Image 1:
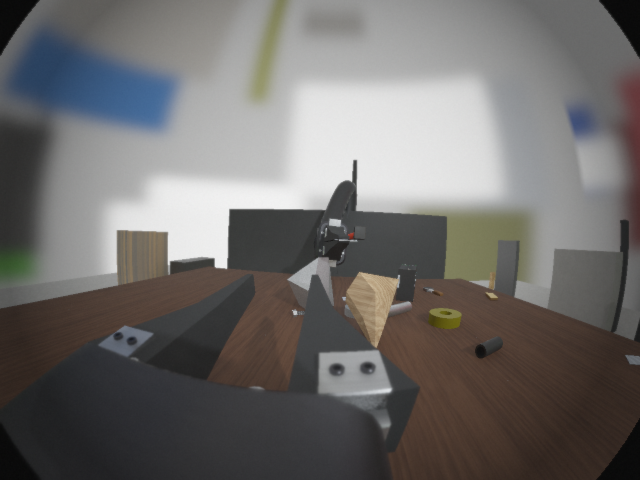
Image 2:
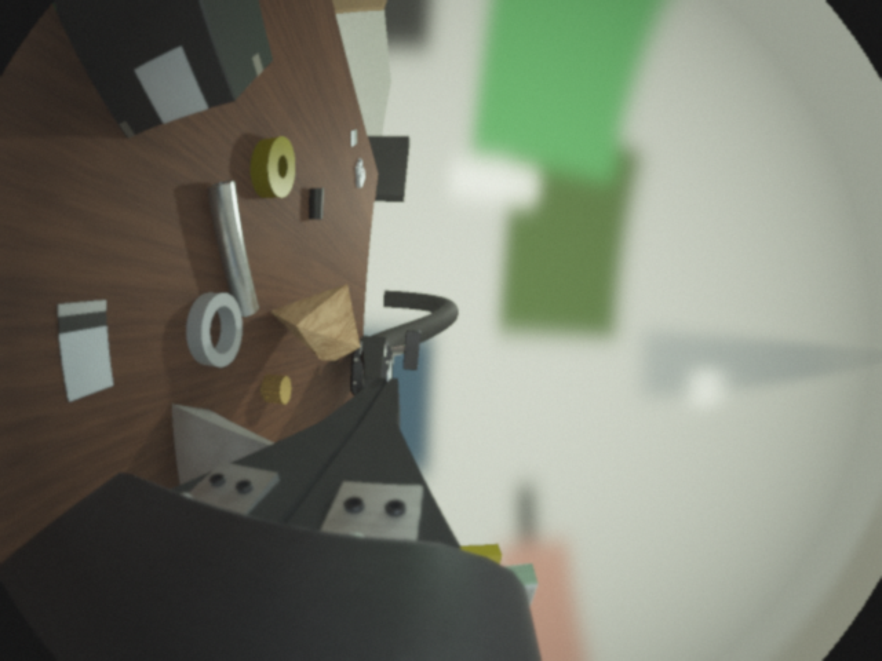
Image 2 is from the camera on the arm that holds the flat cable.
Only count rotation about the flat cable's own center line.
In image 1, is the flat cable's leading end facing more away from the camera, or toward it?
toward

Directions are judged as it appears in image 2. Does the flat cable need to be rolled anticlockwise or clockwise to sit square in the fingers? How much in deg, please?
anticlockwise, 4°

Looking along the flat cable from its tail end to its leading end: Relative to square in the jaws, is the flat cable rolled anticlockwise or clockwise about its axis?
clockwise

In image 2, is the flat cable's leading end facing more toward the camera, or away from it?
away
